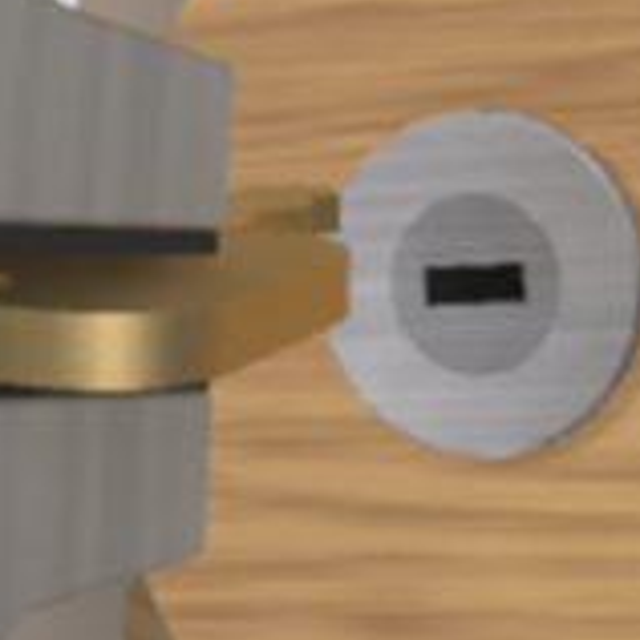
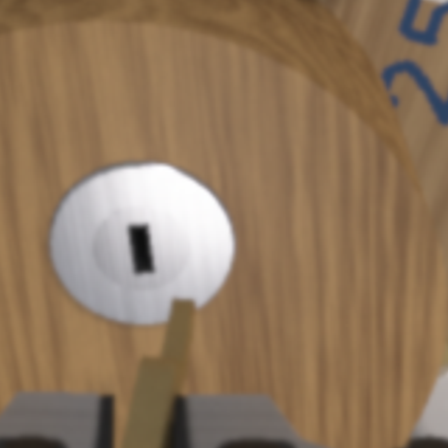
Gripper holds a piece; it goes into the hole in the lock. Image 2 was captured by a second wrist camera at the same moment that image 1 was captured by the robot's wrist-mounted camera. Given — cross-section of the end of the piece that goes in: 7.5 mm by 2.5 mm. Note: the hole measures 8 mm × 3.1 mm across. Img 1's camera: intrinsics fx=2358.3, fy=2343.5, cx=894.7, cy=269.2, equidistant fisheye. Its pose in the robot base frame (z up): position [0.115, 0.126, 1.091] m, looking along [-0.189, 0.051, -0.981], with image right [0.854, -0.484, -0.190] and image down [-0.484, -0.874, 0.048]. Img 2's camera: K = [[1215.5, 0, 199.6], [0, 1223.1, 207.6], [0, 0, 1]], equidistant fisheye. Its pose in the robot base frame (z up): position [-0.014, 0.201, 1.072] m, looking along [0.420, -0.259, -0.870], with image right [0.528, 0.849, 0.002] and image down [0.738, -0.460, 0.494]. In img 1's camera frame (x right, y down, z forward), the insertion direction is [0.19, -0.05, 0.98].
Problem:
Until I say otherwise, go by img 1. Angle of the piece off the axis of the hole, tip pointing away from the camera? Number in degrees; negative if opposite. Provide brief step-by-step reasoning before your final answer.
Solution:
If it were straight, the piece would be seen about 25° from end-on
It's seen about 24° from end-on
Its back end leans 25 - 24 = 1° toward the camera, so its tip points away from the camera
So: 1
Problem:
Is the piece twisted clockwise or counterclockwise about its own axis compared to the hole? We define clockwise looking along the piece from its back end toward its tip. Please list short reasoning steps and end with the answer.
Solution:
Across its tip, its midline runs from (315, 223) to (316, 184)
Matched to the hole, that would run from (317, 223) to (313, 184)
So it's rolled about 7° clockwise
So: Clockwise
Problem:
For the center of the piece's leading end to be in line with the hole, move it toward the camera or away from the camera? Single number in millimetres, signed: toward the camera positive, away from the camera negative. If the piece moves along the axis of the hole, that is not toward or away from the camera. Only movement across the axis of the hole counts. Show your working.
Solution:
Img 1: tip at (315, 204), hole at (474, 284)
Img 2: tip at (185, 308), hole at (141, 249)
Let g be the gap along the axis, d the offset away from img 1's camera, and s the offset downward in img 1
s ≈ -6.7 mm
In img 1 it looks 9.6 mm out along the axis: 0.36 g + 0.93 d + 0.05 s = 9.6
In img 2 it looks 6.8 mm out along the axis: 0.52 g - 0.83 d + 0.19 s = 6.8
Solving: g = 20.1 mm, d = 2.9 mm
So: 2.9
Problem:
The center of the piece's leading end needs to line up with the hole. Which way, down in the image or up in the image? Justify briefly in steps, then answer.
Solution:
Tip at (315, 204), hole at (474, 284)
Gap along the axis ≈ 20.0 mm
Pushed straight in, it lands at (430, 198)
Its miss has a component of 90.4 px up in the image
Scale that way ≈ 13.58 px/mm
Offset = 90.4 / 13.58 = 6.7 mm
So: Down
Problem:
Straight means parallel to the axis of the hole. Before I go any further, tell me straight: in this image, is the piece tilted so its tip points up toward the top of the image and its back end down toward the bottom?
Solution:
Yes
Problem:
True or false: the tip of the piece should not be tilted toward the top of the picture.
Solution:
True
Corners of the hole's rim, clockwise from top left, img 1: (422, 266), (524, 261), (527, 303), (425, 307)
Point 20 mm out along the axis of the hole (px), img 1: (364, 301)
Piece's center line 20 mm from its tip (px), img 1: (182, 247)
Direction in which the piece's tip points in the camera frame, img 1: [0.15, -0.15, 0.98]
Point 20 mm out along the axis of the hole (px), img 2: (135, 334)
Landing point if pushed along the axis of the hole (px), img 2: (186, 225)
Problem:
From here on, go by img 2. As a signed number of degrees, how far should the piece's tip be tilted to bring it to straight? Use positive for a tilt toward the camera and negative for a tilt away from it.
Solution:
-3°
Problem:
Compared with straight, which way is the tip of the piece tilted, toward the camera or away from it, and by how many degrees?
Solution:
Toward the camera, 3°
